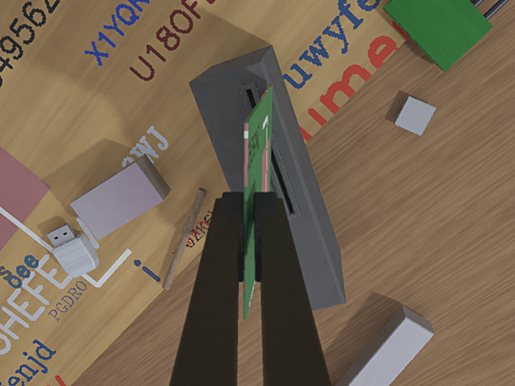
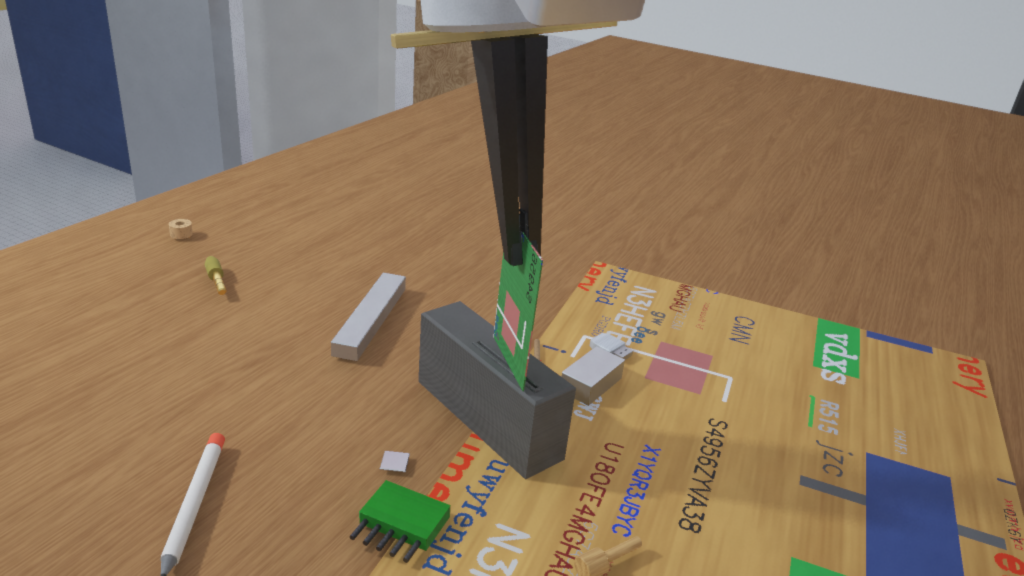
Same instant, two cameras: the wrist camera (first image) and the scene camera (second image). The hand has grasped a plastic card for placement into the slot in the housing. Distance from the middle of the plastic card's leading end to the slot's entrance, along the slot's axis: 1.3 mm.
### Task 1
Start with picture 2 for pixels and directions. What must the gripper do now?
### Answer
Tilt the plastic card's tail end 2° away from the viewer, pivoting on its leading end. Twist it 20° anticlockwise, as seen from its tail end. Shift the plastic card 0.7 mm to the left and 1.2 mm away from the viewer. Then push it straight in.
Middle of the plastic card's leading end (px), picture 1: [270, 151]
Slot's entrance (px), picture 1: [270, 153]
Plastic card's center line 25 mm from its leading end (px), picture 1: [265, 166]
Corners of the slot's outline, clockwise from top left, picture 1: [246, 91], [250, 89], [293, 211], [289, 212]
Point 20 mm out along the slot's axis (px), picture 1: [267, 168]
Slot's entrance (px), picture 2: [506, 363]
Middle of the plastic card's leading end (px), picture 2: [508, 363]
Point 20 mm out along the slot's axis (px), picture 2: [509, 335]
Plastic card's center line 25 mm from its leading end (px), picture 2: [512, 328]
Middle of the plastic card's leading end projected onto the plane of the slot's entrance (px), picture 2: [507, 365]
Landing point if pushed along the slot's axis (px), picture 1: [270, 150]

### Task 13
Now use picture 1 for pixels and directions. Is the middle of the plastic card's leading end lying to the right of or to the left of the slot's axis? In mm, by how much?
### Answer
0.5 mm left
